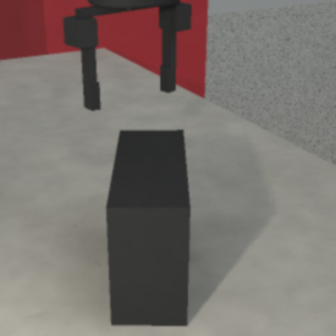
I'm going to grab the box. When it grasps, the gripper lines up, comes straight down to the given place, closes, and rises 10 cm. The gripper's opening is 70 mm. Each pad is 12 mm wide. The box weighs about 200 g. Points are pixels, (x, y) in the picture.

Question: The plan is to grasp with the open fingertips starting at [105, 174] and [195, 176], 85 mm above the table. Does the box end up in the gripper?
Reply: Yes
